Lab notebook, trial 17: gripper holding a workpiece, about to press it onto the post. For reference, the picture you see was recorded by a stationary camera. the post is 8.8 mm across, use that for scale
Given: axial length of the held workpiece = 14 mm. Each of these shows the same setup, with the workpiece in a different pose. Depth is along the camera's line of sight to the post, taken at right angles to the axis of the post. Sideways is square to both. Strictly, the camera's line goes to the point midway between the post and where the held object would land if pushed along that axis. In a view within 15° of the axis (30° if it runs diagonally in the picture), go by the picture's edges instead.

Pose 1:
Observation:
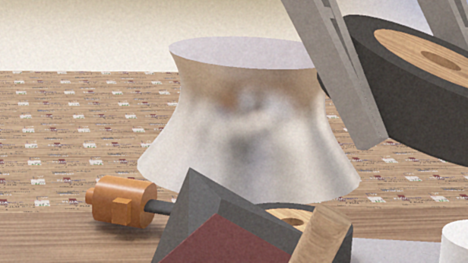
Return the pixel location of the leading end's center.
[413, 117]

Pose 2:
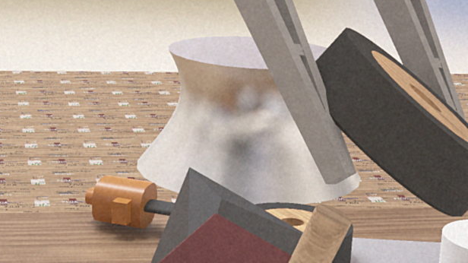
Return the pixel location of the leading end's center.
[380, 143]

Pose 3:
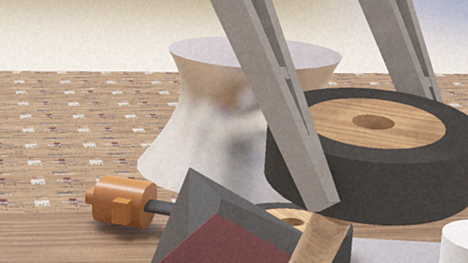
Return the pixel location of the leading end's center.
[367, 180]

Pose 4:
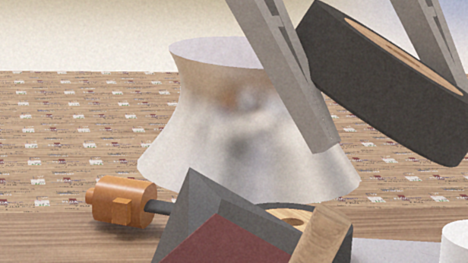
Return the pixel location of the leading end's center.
[366, 108]

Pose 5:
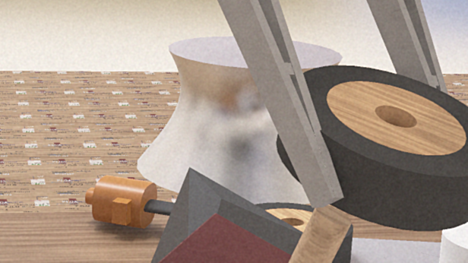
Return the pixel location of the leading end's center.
[376, 170]

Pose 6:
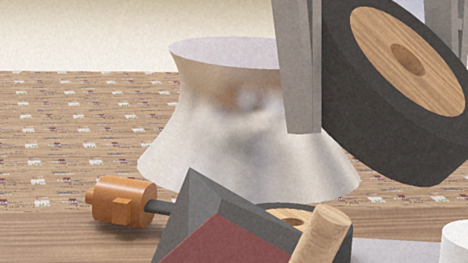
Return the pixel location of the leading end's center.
[363, 103]

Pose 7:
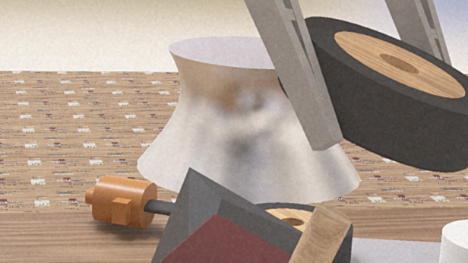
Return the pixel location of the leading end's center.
[372, 119]

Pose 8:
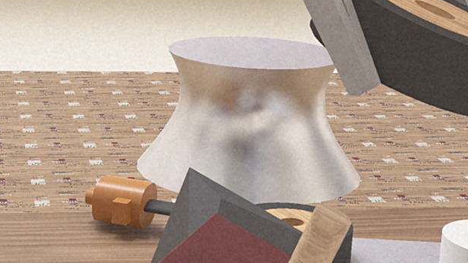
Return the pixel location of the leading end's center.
[406, 67]
